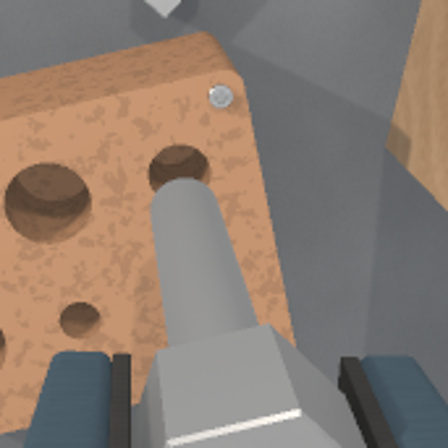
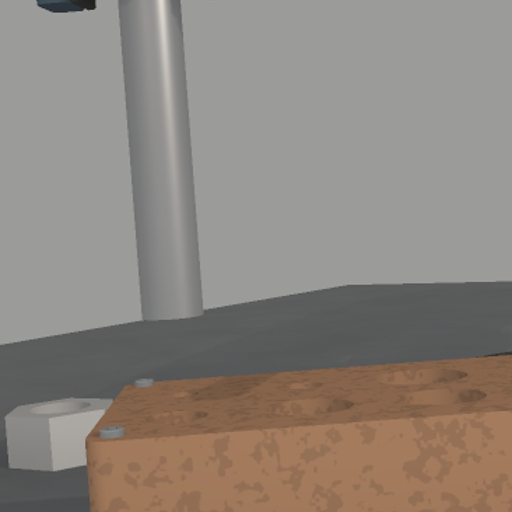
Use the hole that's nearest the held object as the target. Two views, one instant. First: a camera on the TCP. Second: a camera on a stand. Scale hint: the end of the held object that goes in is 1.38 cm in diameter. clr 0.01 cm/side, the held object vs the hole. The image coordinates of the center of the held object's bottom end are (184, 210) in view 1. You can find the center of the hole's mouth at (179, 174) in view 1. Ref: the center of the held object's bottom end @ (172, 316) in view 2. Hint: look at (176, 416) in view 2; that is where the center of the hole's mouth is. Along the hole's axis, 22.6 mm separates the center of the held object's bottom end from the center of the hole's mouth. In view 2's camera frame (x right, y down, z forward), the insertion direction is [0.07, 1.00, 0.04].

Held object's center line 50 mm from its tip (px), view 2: (156, 91)
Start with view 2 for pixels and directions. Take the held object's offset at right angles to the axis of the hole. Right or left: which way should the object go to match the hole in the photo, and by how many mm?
Left, 0.8 mm
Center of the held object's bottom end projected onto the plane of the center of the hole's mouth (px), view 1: (175, 174)
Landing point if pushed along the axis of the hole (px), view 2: (180, 416)
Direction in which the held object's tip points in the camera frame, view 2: [0.07, 1.00, 0.04]
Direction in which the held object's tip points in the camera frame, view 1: [-0.04, -0.32, 0.95]
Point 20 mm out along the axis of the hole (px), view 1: (187, 205)
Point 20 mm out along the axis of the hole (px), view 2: (170, 328)
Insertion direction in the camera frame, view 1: [-0.04, -0.32, 0.95]
